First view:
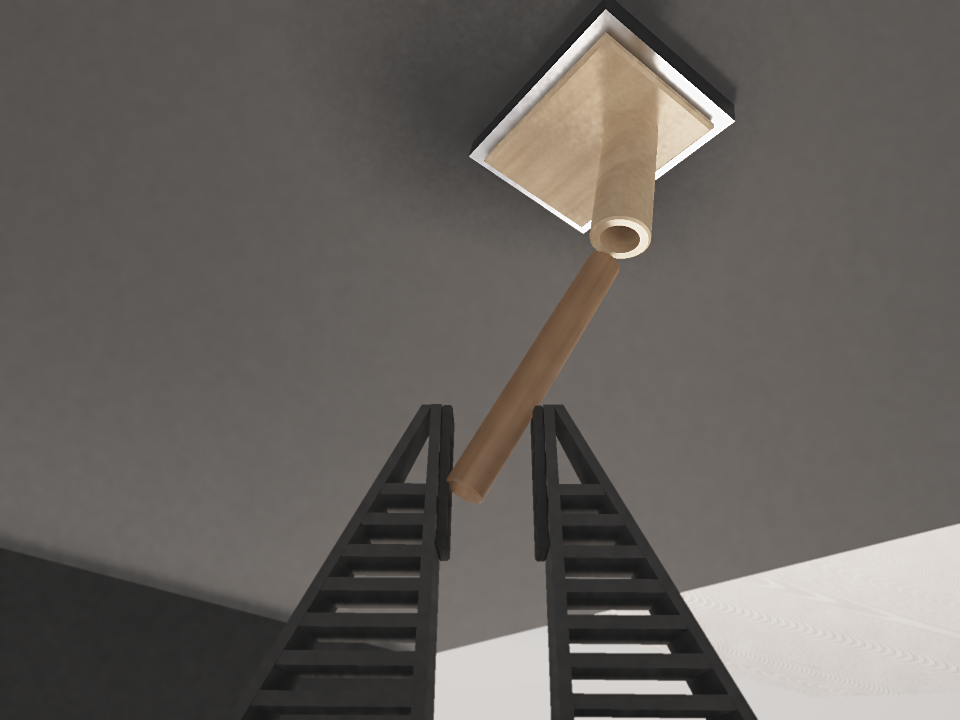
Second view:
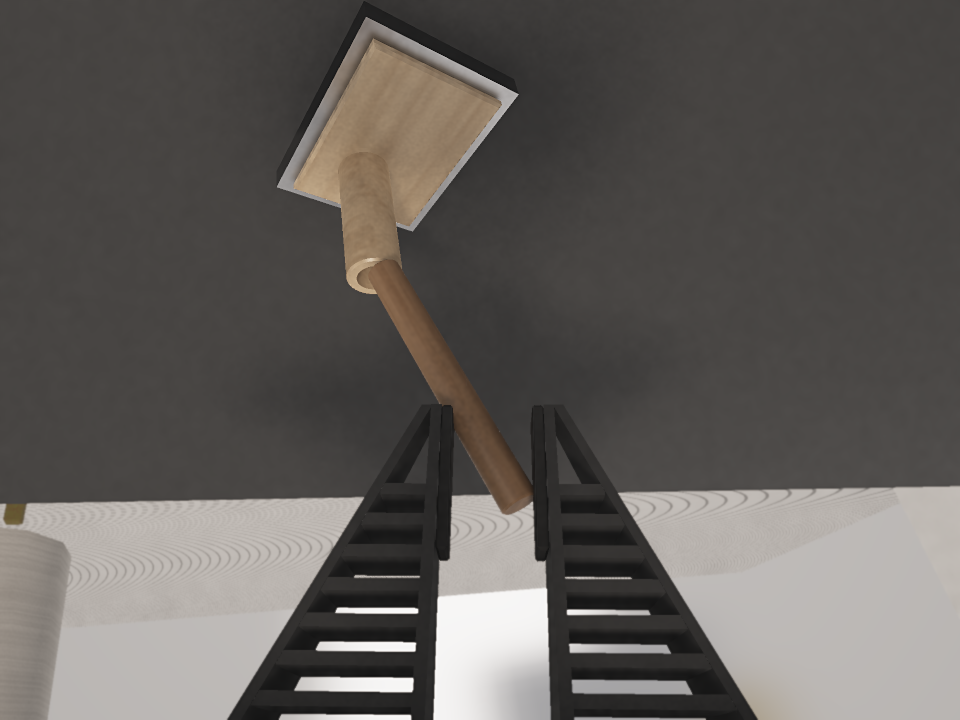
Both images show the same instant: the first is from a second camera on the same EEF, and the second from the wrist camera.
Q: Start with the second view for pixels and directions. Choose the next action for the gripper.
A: Tilt the held part's back end 19° left, pivoting on its tip. Shift the held part 1.5 mm left and 4.2 mm away from the camera. Then push it straight in.
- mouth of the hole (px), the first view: [619, 239]
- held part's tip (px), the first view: [604, 263]
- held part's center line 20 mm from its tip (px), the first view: [551, 349]
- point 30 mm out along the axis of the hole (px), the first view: [604, 397]
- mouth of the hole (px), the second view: [375, 278]
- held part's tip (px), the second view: [382, 270]
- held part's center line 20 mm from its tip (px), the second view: [435, 359]
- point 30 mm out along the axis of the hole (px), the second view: [391, 430]
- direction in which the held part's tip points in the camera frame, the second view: [-0.48, -0.76, 0.44]
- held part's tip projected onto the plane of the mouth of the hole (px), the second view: [381, 261]
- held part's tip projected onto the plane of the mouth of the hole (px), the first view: [605, 254]
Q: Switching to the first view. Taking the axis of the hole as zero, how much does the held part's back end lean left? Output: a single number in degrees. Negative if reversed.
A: 19
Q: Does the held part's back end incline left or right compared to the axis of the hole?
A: left
